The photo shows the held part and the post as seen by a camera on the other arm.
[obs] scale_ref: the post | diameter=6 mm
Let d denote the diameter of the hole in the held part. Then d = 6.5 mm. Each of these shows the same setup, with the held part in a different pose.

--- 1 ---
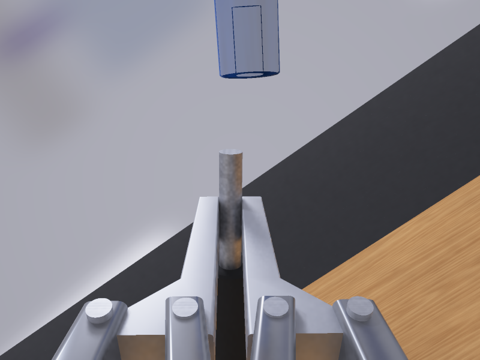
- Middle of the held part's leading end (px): (249, 74)

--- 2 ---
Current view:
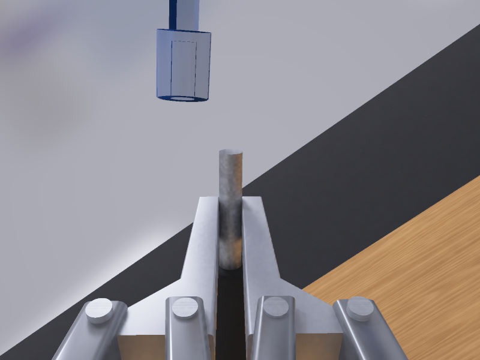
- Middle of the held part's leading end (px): (182, 98)
